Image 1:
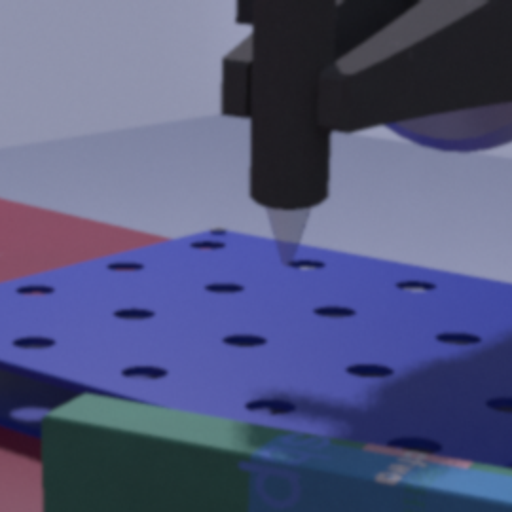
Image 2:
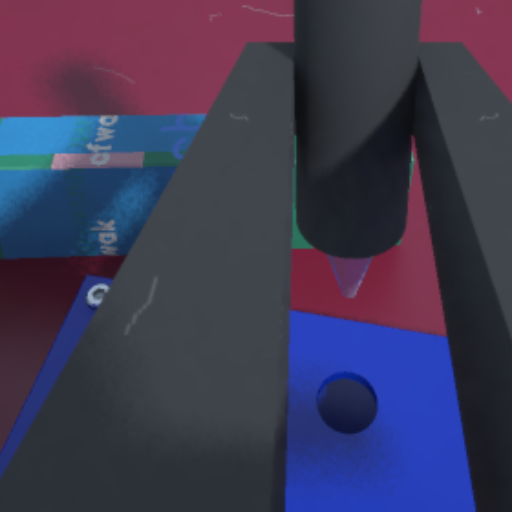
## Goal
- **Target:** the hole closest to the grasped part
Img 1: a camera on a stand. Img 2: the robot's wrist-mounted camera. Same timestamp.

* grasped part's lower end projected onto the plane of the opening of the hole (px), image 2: (335, 407)

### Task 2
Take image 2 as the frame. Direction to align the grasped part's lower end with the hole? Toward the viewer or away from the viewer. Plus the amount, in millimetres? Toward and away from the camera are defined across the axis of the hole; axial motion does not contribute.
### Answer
away, 1.5 mm
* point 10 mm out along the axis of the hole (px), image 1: (271, 366)
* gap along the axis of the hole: 35.0 mm
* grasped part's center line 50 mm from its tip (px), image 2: (356, 38)
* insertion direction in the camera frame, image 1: [0.02, 0.94, 0.33]
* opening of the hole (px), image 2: (347, 401)
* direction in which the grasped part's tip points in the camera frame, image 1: [0.06, 0.90, 0.44]
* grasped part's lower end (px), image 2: (348, 292)
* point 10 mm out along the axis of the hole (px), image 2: (351, 372)
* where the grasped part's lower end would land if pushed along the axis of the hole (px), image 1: (281, 407)

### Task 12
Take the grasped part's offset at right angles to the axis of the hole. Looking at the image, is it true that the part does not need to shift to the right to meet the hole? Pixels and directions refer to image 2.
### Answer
No

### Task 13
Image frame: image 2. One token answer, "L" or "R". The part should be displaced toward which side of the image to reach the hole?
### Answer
R
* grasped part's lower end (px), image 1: (286, 264)
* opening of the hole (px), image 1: (270, 406)

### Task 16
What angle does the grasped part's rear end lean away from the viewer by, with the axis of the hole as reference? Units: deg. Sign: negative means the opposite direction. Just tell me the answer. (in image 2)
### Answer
6

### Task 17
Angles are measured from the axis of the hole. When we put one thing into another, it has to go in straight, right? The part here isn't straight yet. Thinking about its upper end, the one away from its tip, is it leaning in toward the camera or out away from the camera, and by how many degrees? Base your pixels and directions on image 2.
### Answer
Out away from the camera, 6 degrees.

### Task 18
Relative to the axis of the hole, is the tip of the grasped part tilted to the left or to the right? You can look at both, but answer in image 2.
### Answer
right

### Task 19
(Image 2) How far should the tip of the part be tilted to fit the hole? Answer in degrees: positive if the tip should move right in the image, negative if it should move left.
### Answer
-4°
